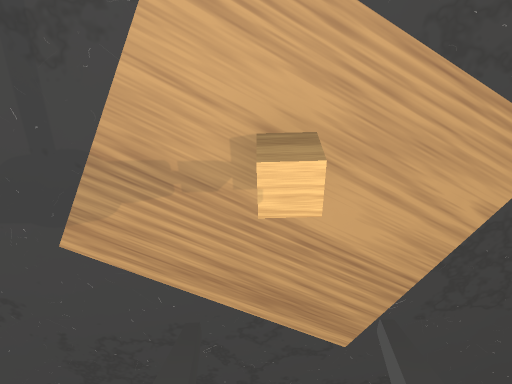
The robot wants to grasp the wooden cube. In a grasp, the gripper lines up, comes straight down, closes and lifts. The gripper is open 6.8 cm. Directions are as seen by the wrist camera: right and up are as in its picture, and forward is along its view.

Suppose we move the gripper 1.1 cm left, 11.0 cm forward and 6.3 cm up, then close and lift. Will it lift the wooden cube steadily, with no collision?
No

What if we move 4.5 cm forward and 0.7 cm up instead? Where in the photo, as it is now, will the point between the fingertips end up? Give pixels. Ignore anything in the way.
(281, 279)

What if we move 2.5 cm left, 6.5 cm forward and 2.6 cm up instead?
(235, 237)

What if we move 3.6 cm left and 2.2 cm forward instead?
(203, 307)

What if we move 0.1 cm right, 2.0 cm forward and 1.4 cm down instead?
(286, 341)

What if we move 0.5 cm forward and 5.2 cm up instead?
(287, 191)

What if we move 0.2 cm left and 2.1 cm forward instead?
(281, 308)

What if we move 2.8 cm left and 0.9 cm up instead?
(216, 302)

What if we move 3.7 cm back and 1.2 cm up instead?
(301, 331)
